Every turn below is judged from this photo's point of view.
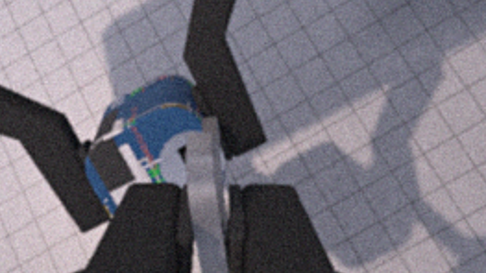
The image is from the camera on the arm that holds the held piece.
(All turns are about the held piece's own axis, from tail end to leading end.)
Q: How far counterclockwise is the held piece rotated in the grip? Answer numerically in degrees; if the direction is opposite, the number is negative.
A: 9.5
